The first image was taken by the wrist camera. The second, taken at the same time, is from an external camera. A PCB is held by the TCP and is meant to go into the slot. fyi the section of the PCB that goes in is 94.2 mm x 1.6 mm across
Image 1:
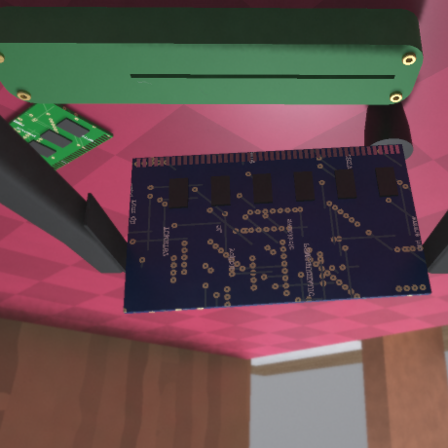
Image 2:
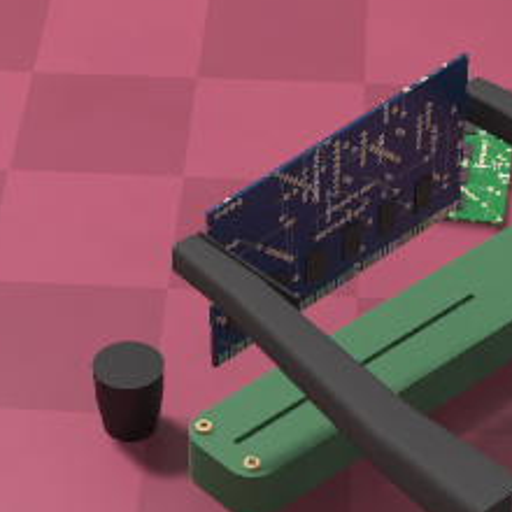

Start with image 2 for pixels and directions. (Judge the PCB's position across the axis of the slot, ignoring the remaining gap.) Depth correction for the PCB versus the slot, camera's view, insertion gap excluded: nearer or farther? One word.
nearer
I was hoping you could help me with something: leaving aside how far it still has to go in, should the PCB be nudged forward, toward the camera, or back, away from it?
forward
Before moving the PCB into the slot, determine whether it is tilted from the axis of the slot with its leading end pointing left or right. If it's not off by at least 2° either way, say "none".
none
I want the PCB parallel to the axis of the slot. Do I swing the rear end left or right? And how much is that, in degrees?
right, 1°
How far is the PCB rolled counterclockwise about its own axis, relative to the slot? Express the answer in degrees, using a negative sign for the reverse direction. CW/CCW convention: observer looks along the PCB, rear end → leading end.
0
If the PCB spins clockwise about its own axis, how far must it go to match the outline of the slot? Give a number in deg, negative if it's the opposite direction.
0
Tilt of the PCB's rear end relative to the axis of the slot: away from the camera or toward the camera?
toward
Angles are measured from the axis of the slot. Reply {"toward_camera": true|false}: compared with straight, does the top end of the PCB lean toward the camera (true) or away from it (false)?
{"toward_camera": true}
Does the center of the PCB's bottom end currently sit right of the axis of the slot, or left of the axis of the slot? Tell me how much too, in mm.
left, 6.1 mm
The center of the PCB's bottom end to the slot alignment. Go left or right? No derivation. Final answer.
right
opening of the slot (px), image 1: (262, 76)
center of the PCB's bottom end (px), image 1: (268, 152)
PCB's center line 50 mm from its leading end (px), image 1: (277, 285)
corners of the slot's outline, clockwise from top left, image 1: (135, 74), (389, 75), (388, 79), (136, 77)
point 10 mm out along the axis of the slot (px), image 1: (262, 99)
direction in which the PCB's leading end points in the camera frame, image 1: [-0.07, -0.92, 0.40]
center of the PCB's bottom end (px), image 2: (339, 284)
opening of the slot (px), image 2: (358, 366)
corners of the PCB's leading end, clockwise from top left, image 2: (218, 361), (449, 208), (453, 211), (222, 364)
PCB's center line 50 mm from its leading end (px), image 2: (341, 146)
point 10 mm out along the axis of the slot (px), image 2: (359, 339)
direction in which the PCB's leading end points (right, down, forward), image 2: [0.07, 0.75, 0.65]
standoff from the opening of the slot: 27.4 mm
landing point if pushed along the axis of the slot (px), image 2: (336, 358)
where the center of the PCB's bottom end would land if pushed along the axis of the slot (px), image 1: (268, 88)
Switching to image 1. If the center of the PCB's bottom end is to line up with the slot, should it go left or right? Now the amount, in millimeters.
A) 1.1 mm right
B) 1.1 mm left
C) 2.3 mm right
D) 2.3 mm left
D
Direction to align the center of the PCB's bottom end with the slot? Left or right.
left
